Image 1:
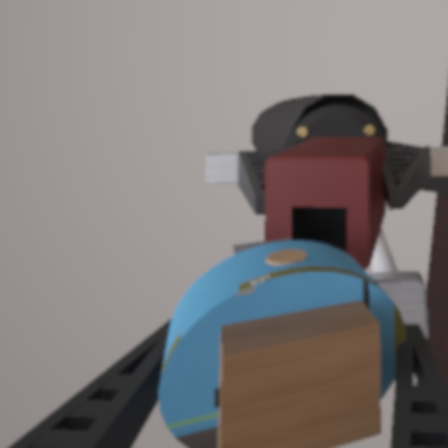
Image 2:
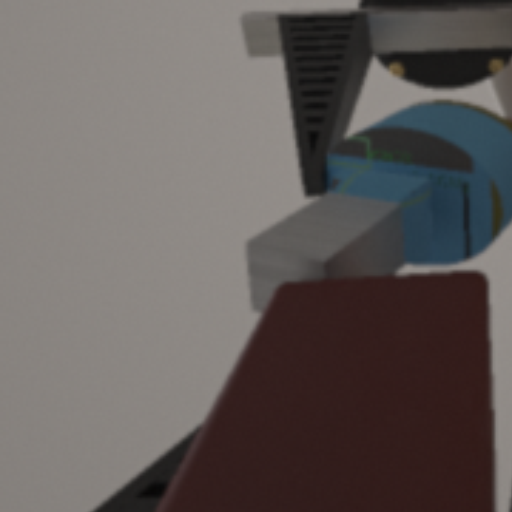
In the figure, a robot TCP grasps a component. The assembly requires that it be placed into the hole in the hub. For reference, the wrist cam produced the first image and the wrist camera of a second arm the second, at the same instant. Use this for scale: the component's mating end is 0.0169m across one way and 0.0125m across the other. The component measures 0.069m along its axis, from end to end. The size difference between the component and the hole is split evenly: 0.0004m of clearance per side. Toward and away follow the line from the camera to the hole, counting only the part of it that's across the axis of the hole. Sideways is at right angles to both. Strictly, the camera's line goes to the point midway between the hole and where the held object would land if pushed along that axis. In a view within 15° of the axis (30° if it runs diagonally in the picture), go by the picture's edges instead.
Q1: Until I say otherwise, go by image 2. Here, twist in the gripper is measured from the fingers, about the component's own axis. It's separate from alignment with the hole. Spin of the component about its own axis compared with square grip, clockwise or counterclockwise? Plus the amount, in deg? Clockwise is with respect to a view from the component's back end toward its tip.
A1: 0°

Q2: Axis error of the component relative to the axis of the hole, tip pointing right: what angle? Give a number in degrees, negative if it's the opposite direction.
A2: -24

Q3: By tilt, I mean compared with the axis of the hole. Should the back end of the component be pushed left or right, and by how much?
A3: Left, 24°

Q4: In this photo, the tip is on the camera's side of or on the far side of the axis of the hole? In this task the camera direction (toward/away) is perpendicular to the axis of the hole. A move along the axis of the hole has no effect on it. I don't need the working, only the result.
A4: Camera's side

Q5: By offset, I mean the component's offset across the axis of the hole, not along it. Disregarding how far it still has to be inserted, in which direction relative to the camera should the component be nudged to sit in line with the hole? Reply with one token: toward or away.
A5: away

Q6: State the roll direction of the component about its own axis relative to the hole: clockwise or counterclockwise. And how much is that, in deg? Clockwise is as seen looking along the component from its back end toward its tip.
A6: 0°

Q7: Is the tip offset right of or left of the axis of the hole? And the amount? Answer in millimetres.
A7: Left, 19.0 mm
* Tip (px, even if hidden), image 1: (261, 261)
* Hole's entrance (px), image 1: (319, 228)
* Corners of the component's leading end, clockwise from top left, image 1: (234, 244), (288, 238), (288, 278), (233, 286)
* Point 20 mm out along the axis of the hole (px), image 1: (302, 251)
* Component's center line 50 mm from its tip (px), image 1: (287, 340)
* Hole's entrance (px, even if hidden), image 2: (391, 341)
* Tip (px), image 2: (286, 287)
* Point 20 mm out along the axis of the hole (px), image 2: (405, 273)
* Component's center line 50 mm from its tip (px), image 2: (437, 174)
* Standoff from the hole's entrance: 3.8 mm
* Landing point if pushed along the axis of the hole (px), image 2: (279, 300)
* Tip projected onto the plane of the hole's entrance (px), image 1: (265, 257)

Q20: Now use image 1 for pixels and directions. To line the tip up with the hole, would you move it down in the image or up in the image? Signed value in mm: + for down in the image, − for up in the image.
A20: -9.0

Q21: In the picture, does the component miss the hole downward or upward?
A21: It misses downward in the picture.

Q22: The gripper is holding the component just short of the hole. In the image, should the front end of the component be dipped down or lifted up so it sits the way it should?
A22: up

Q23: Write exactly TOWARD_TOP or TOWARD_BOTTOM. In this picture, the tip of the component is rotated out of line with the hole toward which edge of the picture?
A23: TOWARD_BOTTOM
